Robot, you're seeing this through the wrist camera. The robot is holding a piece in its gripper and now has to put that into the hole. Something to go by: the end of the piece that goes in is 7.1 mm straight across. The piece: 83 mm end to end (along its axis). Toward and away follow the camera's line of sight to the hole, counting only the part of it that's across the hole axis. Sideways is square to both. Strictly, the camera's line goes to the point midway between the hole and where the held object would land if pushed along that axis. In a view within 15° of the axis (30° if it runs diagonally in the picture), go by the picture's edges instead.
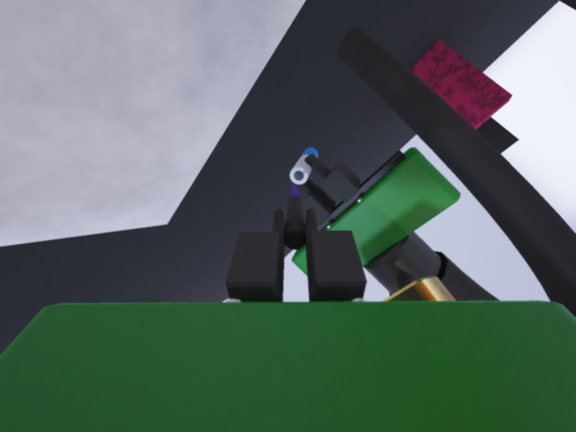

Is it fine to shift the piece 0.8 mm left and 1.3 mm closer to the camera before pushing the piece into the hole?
Not yet. Tilt the piece's tail end 8.0 degrees left and 10.0 degrees farther from the camera, pivoting on its leading end. Then make that move, and guide it straight in.
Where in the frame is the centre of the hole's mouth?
(298, 175)
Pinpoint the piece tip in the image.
(294, 185)
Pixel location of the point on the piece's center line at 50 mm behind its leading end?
(294, 211)
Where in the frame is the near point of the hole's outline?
(301, 171)
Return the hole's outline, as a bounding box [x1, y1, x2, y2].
[293, 170, 303, 180]
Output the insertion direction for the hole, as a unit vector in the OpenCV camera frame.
[0.22, -0.46, 0.86]
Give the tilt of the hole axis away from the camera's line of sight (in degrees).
21.5 degrees
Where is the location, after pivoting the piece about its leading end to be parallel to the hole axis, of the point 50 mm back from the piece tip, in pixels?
(276, 218)
